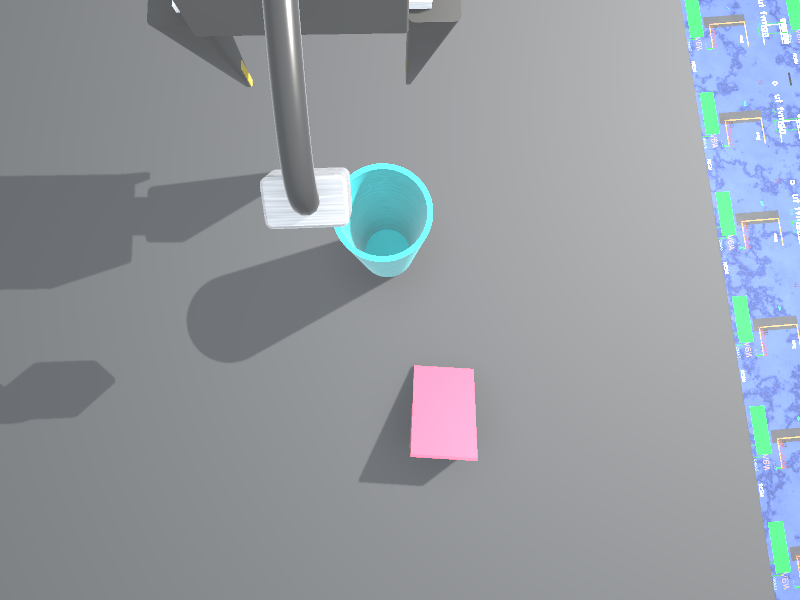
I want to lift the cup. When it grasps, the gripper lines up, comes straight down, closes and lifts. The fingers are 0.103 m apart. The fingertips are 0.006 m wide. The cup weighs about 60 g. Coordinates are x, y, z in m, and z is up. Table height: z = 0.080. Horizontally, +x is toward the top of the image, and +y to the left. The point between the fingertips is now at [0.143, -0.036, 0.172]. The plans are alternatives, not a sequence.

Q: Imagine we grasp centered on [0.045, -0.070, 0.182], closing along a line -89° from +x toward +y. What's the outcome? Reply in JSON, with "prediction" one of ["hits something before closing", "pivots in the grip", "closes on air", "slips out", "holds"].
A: {"prediction": "holds"}

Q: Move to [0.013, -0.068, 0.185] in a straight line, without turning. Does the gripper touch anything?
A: No.

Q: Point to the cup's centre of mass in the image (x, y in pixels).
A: [385, 235]

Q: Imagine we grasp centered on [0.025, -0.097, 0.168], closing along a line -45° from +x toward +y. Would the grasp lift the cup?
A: No

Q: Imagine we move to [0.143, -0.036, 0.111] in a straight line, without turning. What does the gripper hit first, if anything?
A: The cup

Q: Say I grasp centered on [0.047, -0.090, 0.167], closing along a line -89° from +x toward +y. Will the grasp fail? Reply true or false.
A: false

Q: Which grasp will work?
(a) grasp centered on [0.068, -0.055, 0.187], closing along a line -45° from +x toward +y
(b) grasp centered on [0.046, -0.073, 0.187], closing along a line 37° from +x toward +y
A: (b)

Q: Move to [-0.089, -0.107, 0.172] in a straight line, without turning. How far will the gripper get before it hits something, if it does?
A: All the way

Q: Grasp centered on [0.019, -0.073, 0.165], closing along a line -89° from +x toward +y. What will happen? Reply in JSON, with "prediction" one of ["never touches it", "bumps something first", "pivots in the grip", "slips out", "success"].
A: {"prediction": "slips out"}

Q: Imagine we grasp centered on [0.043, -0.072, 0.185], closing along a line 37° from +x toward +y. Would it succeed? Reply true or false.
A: true

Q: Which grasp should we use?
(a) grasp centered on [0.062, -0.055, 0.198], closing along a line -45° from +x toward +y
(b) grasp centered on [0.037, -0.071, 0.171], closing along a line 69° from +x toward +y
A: (b)

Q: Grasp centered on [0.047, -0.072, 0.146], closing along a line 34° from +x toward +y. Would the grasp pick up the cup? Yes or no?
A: Yes

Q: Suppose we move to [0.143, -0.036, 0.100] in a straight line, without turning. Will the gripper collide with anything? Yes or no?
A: Yes
